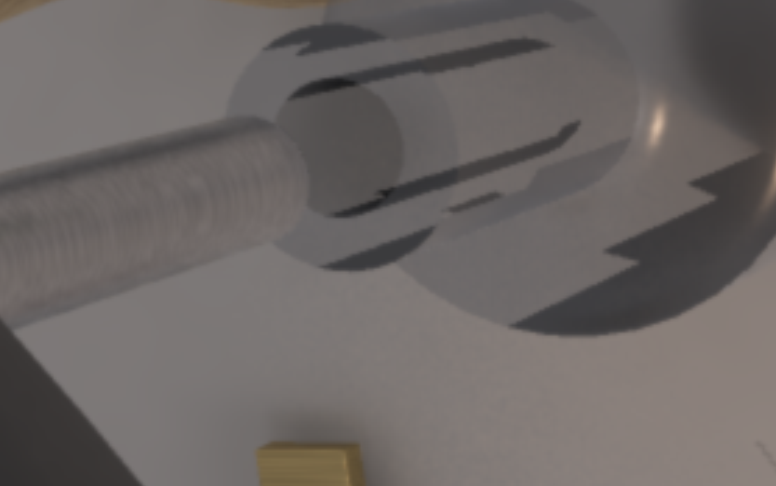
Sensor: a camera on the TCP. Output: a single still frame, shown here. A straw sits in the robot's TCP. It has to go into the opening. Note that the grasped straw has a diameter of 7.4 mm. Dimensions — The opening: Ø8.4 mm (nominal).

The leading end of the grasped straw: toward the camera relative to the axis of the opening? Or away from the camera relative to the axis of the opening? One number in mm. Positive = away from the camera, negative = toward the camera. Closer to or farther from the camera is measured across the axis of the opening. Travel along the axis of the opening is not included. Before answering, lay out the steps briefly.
Leading end at x=247, y=180, opening at x=335, y=148
Gap along the axis ≈ 9.1 mm
Pushed straight in, it lands at x=319, y=160
Its miss has a component of 19.1 px away from the camera
Scale that way ≈ 15.55 px/mm
Offset = 19.1 / 15.55 = 1.2 mm
Answer: 1.2
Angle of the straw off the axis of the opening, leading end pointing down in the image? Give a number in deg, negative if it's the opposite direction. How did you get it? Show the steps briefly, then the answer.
Leading end at x=247, y=180
20 mm back along its center line: x=56, y=235
If it were straight, that would be at x=55, y=232
The difference has a component of 3.1 px down in the image
At about 20.49 px/mm, that's 3.1 / 20.49 = 0.2 mm
Its tail end leans asin(0.2 / 20) = 1° that way, so its leading end points up in the image
Answer: -1
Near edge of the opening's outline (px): x=400, y=130
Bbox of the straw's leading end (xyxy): [189, 115, 308, 244]
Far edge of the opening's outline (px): x=274, y=164
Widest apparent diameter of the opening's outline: 142 px
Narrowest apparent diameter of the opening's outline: 129 px
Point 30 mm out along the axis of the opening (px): x=62, y=221
